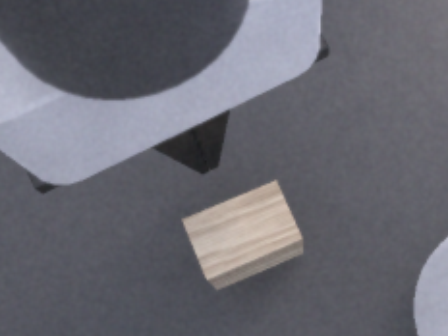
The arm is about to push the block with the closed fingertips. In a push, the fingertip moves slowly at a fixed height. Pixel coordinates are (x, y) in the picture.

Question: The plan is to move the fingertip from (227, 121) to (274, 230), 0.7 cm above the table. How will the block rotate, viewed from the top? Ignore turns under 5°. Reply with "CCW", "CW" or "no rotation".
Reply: CW
